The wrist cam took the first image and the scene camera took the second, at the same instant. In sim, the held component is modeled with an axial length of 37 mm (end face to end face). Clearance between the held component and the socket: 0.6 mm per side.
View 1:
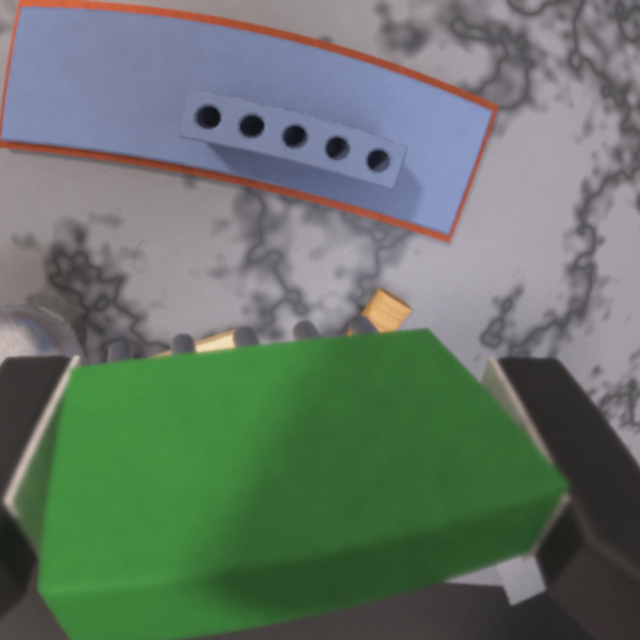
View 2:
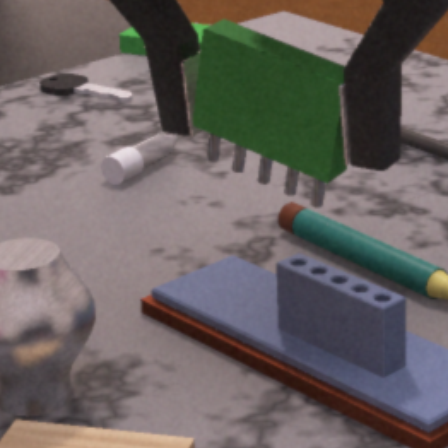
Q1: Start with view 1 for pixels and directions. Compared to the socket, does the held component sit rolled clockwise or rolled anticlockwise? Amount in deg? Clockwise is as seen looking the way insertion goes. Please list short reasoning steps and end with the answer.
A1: Across its leading end, its midline runs from (109, 353) to (369, 324)
Matched to the socket, that would run from (108, 323) to (362, 351)
So it's rolled about 14° anticlockwise
Answer: 14 degrees anticlockwise
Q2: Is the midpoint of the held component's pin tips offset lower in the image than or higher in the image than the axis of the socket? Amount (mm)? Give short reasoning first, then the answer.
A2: Leading end at (244, 337), socket at (295, 137)
Gap along the axis ≈ 35.3 mm
Pushed straight in, it lands at (248, 253)
Its miss has a component of 116.6 px toward the bottom of the picture
Scale that way ≈ 5.16 px/mm
Offset = 116.6 / 5.16 = 22.6 mm
Answer: 22.6 mm lower
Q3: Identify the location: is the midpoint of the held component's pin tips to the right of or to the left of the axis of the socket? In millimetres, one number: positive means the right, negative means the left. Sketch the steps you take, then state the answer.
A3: Leading end at (244, 337), socket at (295, 137)
Gap along the axis ≈ 35.3 mm
Pushed straight in, it lands at (248, 253)
Its miss has a component of 46.7 px to the left
Scale that way ≈ 5.4 px/mm
Offset = 46.7 / 5.4 = 8.6 mm
Answer: -8.6
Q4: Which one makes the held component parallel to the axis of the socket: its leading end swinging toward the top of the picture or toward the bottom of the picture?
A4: Down
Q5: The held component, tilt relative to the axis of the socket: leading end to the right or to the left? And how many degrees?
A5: 12 degrees left
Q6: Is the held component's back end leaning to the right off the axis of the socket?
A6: Yes
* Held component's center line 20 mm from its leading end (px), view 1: (281, 436)
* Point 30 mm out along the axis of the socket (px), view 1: (312, 155)
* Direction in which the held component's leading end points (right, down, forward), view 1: [-0.22, -0.56, 0.80]
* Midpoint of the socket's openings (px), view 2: (339, 279)
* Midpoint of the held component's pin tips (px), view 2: (263, 181)
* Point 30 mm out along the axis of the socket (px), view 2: (337, 177)
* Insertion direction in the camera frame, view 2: [0.02, 0.93, 0.36]
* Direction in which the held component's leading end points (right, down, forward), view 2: [-0.13, 0.87, 0.48]
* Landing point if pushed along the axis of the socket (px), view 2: (267, 305)
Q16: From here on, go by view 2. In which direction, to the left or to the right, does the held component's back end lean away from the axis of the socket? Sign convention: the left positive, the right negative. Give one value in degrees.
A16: -9
